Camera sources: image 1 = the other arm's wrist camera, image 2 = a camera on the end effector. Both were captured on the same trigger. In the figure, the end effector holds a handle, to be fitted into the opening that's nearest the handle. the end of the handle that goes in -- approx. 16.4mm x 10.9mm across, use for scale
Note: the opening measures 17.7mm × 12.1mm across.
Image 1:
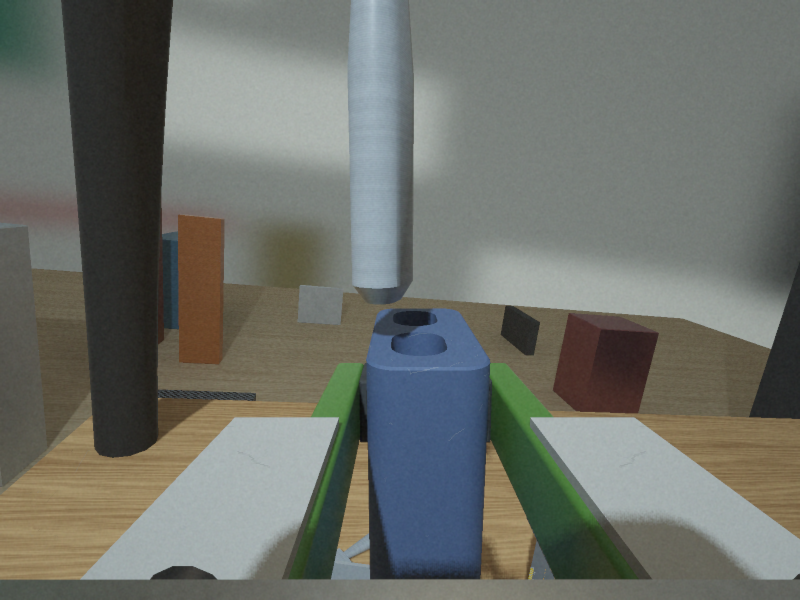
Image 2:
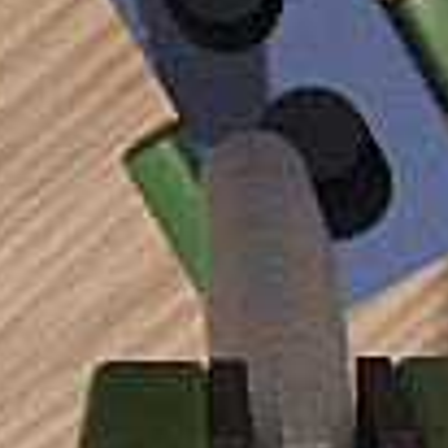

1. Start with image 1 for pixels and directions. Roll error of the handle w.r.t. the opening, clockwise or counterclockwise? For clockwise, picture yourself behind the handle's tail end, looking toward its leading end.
clockwise
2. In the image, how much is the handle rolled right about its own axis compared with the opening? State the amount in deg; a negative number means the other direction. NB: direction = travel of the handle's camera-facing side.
-23
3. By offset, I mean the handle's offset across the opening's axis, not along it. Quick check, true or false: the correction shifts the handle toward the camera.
True
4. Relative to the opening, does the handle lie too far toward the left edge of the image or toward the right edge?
It lies too far toward the left edge.
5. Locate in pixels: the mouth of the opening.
(418, 343)
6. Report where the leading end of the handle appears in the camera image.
(383, 300)
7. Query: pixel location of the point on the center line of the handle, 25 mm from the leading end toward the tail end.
(382, 183)
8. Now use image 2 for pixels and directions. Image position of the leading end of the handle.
(255, 202)
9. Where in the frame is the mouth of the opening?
(323, 163)
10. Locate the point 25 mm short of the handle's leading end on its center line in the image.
(265, 258)
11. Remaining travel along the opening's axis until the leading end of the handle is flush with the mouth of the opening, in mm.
9.4 mm
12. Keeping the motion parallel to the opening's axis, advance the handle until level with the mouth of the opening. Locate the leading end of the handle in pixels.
(253, 185)
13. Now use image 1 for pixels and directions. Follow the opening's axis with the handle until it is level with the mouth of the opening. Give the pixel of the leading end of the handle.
(383, 340)
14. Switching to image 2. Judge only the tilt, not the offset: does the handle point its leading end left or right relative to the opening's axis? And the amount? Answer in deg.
0°
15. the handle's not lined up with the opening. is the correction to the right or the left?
to the right
